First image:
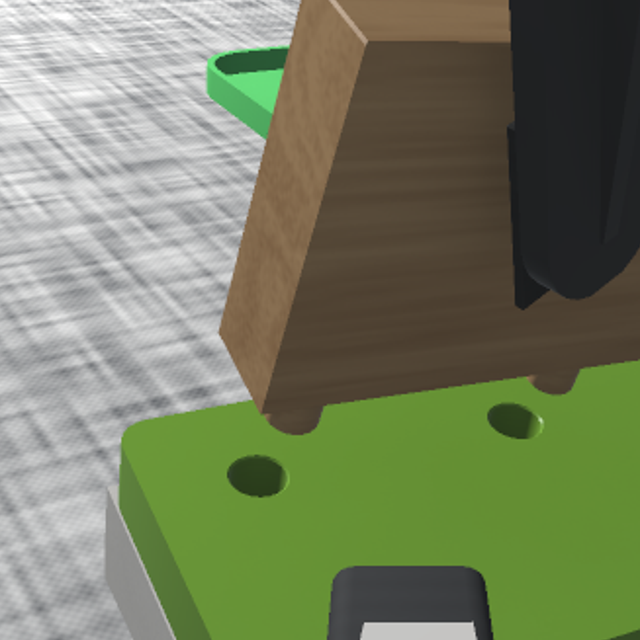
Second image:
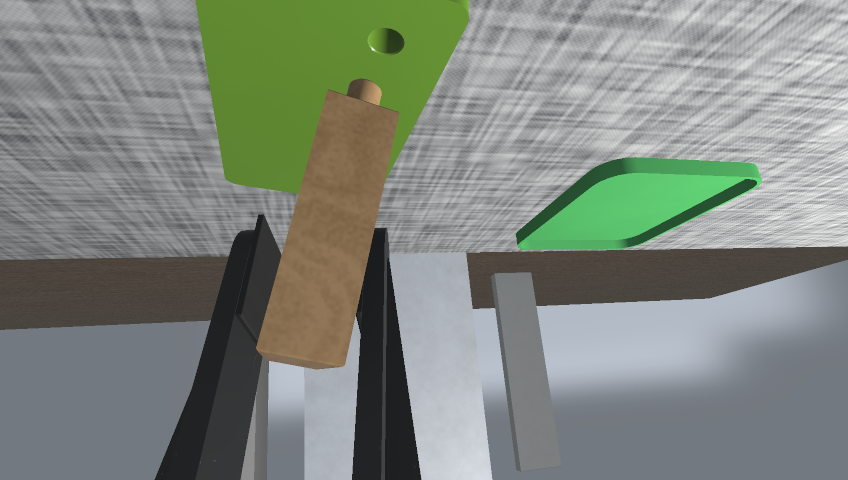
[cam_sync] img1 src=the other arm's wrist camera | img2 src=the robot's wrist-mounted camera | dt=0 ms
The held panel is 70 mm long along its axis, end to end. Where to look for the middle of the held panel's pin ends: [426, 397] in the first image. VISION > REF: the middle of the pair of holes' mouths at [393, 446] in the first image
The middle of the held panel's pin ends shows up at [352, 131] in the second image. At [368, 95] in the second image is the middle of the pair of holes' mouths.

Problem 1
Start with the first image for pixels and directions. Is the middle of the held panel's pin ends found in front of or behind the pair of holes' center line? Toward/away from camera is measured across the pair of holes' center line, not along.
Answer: in front
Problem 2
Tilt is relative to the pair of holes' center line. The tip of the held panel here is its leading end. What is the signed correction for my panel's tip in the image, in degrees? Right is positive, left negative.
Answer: 8°
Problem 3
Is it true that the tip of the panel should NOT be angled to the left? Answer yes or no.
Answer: yes
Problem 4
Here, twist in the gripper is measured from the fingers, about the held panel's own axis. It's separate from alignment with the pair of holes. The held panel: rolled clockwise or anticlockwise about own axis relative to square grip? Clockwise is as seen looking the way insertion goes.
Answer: clockwise
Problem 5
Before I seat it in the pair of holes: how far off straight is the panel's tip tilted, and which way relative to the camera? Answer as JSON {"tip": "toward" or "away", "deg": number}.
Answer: {"tip": "away", "deg": 4}
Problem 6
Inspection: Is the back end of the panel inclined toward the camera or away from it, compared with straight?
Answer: The back end is inclined 4° toward the camera.
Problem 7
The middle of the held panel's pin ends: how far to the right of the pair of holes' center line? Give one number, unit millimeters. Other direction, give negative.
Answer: 3.8
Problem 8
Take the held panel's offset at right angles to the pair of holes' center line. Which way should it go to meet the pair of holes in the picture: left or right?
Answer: Left
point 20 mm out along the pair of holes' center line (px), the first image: [410, 348]
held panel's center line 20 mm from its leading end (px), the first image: [462, 301]
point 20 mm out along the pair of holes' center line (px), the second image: [364, 151]
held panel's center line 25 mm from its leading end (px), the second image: [333, 206]
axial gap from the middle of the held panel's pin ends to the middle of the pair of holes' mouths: 12.5 mm
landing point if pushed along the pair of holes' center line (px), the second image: [355, 97]
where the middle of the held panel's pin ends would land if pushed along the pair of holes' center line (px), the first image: [414, 458]
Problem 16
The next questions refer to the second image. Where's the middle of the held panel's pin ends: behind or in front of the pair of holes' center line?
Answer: behind
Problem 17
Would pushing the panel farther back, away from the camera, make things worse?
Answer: Yes
